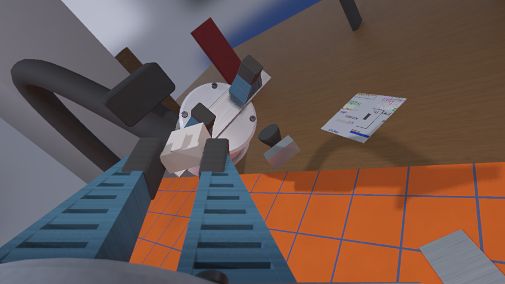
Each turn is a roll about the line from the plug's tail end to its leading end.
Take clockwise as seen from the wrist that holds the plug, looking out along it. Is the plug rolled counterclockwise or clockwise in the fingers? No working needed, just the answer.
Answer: Counterclockwise
